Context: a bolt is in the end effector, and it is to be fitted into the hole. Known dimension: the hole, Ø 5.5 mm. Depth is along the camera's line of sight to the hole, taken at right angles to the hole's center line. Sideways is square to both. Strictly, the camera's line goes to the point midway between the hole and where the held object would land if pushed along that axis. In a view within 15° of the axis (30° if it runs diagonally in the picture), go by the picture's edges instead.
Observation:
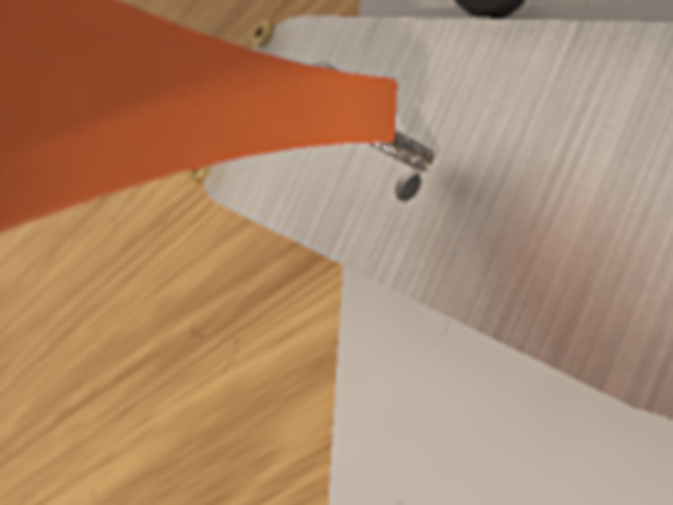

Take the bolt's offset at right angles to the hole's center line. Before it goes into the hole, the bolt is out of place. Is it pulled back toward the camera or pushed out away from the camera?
Pulled back

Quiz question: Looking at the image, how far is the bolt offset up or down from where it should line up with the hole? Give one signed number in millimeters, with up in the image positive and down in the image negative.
+5 mm

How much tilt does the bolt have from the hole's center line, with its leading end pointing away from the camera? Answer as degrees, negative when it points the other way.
-4
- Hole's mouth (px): (407, 185)
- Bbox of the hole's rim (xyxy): [394, 169, 421, 201]
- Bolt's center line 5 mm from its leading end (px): (403, 148)
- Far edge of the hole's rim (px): (398, 179)
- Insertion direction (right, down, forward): [0.70, 0.36, 0.62]
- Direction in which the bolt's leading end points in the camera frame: [0.74, 0.37, 0.56]
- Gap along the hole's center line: 3 mm
